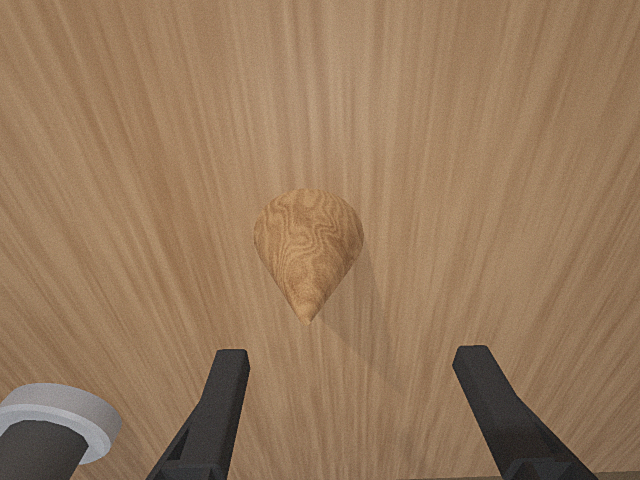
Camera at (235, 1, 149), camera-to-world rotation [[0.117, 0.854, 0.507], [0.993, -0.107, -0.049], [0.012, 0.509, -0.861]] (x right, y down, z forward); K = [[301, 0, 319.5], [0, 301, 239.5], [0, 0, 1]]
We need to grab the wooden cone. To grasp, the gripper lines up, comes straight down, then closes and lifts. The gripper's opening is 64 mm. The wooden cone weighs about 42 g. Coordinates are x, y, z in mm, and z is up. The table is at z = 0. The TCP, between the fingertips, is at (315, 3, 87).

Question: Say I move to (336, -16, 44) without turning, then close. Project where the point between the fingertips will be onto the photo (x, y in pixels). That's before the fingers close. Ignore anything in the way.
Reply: (305, 313)

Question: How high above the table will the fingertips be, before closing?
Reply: 44 mm

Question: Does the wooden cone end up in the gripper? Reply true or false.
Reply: false
